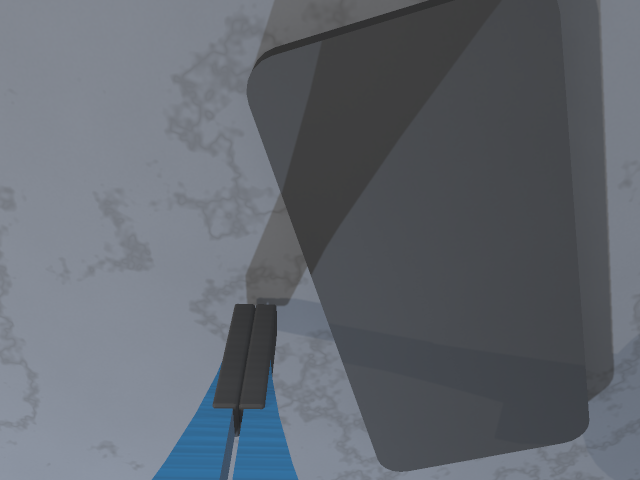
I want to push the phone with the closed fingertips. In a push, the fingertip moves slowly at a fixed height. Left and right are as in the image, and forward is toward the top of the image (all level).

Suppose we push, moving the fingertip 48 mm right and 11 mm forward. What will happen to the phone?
It slides along with almost no turn.

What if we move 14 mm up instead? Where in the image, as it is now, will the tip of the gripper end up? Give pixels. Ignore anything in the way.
[250, 351]
